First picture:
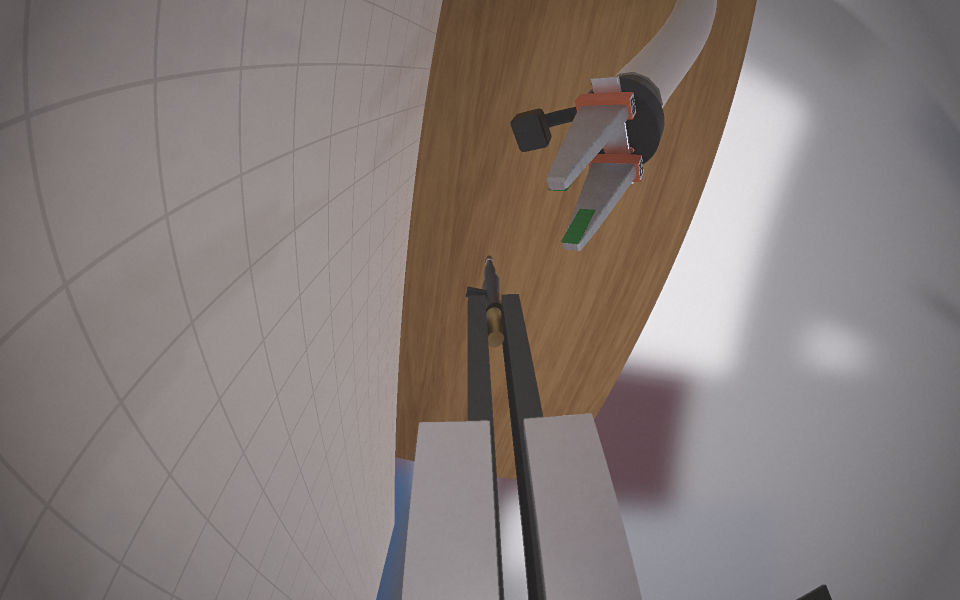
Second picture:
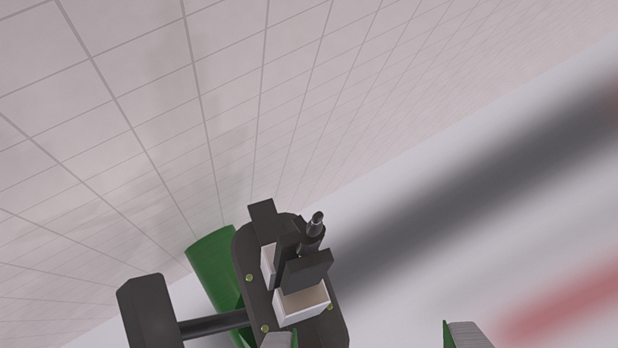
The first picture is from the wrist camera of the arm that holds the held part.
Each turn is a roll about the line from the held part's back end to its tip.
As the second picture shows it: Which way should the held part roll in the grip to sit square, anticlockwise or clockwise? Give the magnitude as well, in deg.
15° clockwise
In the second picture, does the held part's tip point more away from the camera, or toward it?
Toward
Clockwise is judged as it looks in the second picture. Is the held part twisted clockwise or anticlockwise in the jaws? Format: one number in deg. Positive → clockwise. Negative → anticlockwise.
-15
